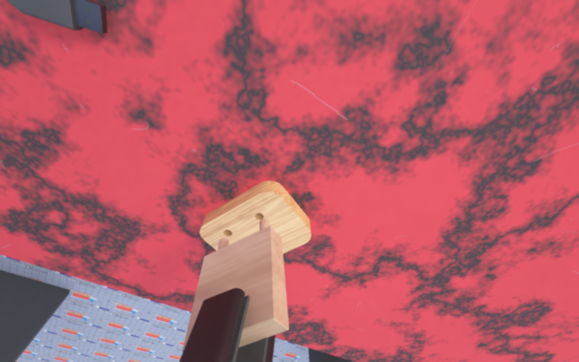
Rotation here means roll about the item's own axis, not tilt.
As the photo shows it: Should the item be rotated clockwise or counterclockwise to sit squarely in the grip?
counterclockwise

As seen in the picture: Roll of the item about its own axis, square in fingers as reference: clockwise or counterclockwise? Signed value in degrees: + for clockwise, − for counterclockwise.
4

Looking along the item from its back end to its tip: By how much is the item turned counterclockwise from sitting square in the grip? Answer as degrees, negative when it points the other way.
-4

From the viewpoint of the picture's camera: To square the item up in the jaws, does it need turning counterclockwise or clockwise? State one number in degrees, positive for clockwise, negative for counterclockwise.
-4
